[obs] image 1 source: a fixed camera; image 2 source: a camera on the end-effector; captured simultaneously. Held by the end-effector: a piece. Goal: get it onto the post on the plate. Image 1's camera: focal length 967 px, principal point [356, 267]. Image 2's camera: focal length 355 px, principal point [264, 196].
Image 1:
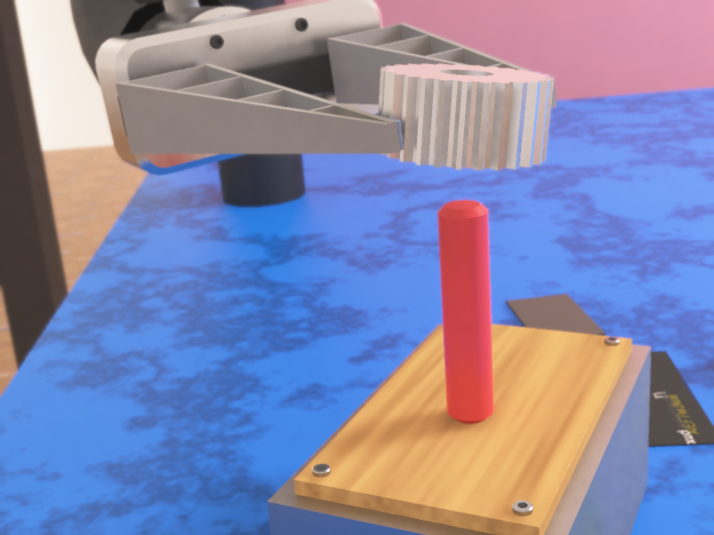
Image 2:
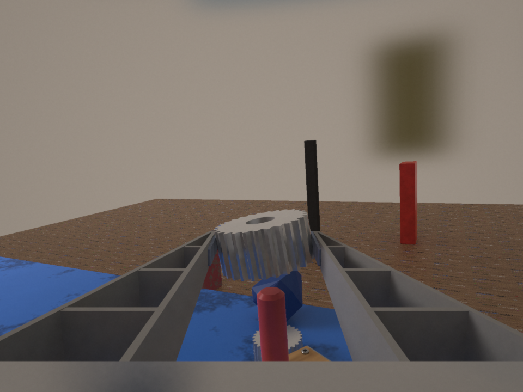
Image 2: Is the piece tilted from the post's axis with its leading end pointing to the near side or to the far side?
Near side
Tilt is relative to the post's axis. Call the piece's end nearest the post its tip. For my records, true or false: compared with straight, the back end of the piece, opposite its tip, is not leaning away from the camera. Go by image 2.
False
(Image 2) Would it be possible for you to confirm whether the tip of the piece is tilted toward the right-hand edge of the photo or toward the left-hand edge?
It is tilted toward the right-hand edge.
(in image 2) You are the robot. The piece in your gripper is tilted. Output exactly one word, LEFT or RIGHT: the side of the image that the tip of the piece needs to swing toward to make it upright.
LEFT
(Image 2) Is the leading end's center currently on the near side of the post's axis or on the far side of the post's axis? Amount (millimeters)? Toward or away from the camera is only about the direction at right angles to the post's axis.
Far side, 0.1 mm
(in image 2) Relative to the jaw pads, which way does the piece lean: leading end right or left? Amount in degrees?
Right, 10°
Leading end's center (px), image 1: [460, 153]
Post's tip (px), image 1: [462, 204]
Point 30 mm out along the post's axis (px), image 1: [458, 93]
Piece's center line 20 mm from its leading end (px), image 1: [466, 76]
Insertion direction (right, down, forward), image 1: [0.07, 0.94, 0.32]
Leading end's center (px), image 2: [268, 262]
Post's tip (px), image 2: [270, 290]
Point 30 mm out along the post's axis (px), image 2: [266, 230]
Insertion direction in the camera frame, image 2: [0.07, 0.99, 0.15]
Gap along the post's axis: 14.2 mm
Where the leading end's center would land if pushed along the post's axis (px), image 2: [270, 290]
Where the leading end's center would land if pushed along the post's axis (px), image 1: [462, 204]
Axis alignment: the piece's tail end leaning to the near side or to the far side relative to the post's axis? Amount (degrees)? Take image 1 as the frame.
Far side, 2°
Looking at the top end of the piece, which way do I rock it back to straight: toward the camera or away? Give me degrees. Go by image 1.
Toward the camera, 2°
